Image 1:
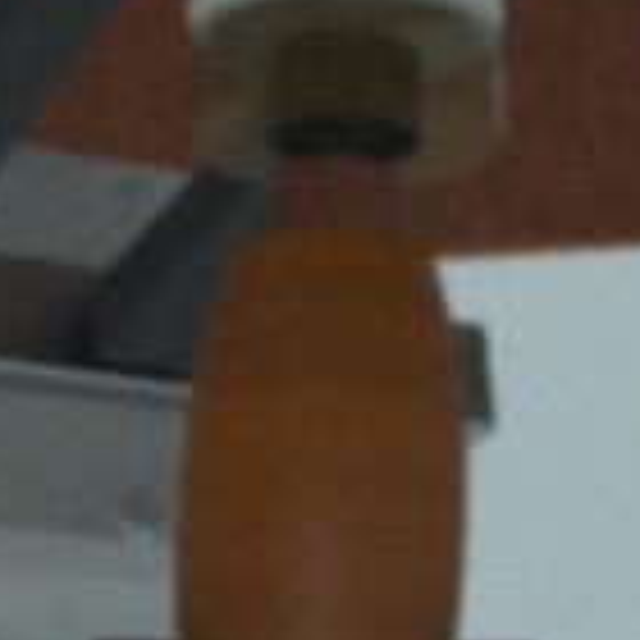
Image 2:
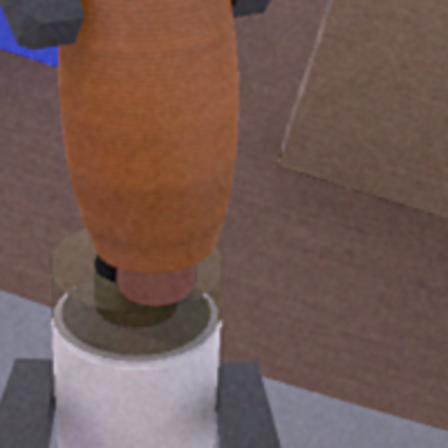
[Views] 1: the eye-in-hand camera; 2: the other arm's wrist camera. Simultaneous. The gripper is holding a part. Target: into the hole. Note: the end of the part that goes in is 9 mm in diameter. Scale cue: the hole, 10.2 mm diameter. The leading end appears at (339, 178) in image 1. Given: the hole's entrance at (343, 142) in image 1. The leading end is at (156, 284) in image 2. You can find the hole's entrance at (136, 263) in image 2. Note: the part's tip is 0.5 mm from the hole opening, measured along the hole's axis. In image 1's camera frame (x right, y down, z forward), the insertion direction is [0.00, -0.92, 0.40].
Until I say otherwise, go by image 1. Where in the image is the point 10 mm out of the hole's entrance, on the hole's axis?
(342, 287)
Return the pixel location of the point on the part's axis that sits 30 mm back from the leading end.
(316, 613)
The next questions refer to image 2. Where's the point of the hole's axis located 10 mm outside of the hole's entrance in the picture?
(136, 190)
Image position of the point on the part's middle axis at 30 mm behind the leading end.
(146, 40)
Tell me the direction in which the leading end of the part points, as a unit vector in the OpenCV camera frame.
[0.04, 0.93, 0.38]
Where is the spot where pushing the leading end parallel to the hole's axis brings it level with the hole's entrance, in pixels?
(156, 288)
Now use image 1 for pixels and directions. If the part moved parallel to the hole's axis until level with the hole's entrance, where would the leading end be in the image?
(340, 171)
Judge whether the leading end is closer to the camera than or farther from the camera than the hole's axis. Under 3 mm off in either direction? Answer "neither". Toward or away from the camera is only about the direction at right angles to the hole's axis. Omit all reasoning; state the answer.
Farther
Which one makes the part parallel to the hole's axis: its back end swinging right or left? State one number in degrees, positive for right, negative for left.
2
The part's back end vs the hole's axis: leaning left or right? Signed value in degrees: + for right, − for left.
-2
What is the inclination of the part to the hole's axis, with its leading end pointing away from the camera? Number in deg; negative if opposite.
1
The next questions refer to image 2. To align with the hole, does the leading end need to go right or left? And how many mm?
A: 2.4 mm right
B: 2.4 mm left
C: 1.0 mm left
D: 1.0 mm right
B
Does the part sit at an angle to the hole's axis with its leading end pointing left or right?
Right
